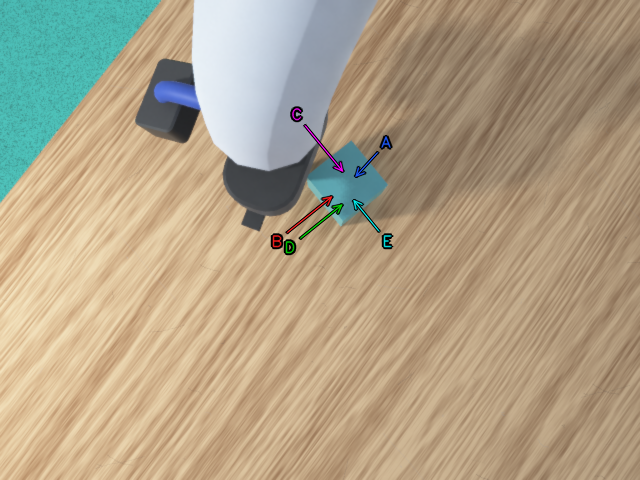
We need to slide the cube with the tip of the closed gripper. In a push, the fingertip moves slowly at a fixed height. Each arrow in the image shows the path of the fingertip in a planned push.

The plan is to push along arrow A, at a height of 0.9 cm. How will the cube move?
It slides along with almost no turn.
